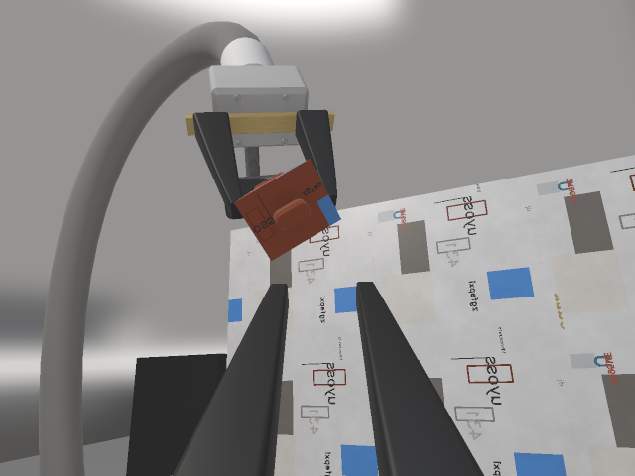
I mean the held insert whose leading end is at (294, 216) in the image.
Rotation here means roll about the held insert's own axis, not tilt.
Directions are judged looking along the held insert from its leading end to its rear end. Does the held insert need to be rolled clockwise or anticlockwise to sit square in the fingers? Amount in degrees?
Clockwise, 27°
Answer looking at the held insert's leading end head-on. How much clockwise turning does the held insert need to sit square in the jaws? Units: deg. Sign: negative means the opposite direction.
+27
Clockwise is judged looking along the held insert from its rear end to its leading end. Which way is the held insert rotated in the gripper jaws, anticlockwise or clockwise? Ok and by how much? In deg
Clockwise, 27°
